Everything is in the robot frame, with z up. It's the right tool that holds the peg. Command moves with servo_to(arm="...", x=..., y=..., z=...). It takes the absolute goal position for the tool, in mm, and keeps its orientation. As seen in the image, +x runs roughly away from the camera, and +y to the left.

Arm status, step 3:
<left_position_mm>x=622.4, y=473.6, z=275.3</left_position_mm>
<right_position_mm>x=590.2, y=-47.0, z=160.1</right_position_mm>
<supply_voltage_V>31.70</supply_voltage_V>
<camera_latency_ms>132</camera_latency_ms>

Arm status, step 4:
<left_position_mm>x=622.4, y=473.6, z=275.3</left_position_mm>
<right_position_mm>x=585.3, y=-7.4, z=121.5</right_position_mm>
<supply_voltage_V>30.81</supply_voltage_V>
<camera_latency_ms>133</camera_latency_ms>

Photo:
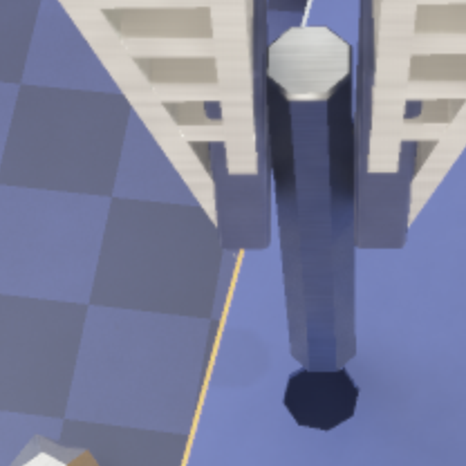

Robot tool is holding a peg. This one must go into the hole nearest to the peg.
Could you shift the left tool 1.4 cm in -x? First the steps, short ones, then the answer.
Now at x=622.4, y=473.6, z=275.3
Move by x=-14.0, y=0.0, z=0.0
x: 622.4 - 14.0 = 608.4
y: 473.6 + 0.0 = 473.6
z: 275.3 + 0.0 = 275.3
Answer: servo_to(arm="left", x=608.4, y=473.6, z=275.3)

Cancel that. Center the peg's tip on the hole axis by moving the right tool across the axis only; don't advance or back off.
servo_to(arm="right", x=581.0, y=-7.2, z=121.5)
